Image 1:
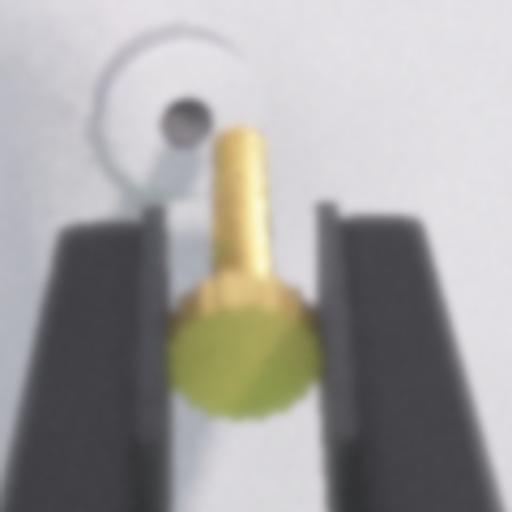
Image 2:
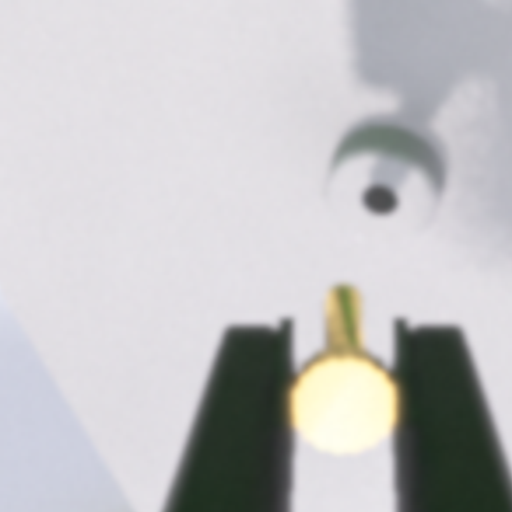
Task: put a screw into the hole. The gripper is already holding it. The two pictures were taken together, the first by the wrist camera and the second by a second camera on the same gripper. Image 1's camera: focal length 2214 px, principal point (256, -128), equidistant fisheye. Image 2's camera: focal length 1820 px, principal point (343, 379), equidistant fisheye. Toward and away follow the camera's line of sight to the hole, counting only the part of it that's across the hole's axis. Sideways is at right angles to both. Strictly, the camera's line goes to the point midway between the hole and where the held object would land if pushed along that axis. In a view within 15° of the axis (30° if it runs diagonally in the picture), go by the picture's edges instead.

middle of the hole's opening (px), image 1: (186, 123)
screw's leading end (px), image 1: (238, 146)
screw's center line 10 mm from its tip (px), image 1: (241, 261)
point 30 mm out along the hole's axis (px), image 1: (305, 328)
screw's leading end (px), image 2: (344, 299)
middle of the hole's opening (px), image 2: (379, 200)
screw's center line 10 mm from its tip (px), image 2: (344, 355)
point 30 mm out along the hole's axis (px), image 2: (304, 453)
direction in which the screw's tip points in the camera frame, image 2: [0.00, -0.45, 0.89]
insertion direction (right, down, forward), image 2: [0.19, -0.66, 0.73]
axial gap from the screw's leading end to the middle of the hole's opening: 11 mm
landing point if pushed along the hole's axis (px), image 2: (368, 219)
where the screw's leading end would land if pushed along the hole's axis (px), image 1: (201, 87)
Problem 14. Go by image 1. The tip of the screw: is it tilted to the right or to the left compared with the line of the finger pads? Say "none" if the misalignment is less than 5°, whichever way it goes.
none
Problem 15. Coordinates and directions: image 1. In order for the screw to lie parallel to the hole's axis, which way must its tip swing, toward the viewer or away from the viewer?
away
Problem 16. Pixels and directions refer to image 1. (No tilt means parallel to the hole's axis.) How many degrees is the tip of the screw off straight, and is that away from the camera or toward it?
9°, toward the camera
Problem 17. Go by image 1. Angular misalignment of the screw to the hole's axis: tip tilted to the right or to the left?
right
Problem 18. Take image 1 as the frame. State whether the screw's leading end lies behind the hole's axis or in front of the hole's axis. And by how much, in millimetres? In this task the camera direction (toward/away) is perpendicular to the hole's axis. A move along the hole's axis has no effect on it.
1 mm in front
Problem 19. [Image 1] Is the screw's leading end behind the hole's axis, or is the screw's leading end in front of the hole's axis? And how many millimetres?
1 mm in front
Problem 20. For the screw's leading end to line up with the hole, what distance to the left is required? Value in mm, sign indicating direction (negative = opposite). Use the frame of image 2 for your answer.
0
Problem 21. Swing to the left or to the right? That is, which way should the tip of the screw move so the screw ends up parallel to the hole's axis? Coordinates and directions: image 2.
right
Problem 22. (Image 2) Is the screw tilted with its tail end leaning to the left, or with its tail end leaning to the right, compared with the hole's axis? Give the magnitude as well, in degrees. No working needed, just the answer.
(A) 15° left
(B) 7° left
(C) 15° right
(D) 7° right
D
